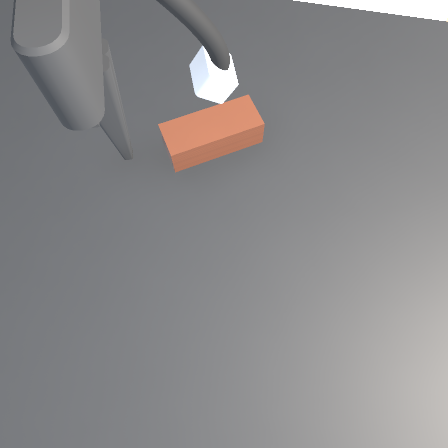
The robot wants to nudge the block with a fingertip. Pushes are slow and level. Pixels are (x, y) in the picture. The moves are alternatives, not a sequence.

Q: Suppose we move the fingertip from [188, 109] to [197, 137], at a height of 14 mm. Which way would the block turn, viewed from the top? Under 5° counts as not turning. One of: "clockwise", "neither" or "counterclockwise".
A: counterclockwise

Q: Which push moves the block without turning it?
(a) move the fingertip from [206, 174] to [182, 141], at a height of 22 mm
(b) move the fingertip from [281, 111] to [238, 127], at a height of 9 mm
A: (b)

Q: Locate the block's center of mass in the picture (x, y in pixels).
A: [211, 133]

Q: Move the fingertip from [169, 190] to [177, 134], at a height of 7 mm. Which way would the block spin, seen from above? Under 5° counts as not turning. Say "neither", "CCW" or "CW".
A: CW

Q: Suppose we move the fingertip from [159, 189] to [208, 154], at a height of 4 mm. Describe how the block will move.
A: It slides, and turns clockwise by about 15° (seen from above).

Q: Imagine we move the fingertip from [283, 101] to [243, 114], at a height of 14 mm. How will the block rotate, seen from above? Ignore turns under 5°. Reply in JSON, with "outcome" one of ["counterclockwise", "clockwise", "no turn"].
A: {"outcome": "no turn"}

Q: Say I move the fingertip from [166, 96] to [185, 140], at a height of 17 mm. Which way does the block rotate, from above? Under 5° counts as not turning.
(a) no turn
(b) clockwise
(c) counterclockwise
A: c

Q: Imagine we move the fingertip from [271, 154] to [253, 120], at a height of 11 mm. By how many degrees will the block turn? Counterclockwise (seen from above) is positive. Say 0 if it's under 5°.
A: 23

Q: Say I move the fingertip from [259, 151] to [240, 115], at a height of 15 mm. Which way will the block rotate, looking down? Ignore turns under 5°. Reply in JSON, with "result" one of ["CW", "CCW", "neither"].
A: {"result": "CCW"}

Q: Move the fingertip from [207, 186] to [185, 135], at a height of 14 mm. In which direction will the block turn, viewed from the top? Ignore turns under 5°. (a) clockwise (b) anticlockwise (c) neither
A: a

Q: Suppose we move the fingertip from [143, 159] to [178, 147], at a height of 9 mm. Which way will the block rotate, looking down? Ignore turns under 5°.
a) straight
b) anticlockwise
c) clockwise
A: a

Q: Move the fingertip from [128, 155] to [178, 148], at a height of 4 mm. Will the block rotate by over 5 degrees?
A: No.

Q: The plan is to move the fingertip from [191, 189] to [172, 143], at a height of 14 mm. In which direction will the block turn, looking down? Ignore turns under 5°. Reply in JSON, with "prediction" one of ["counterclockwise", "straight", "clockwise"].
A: {"prediction": "clockwise"}

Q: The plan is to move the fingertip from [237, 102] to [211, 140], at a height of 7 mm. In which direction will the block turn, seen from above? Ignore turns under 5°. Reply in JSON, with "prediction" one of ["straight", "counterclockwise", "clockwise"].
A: {"prediction": "clockwise"}
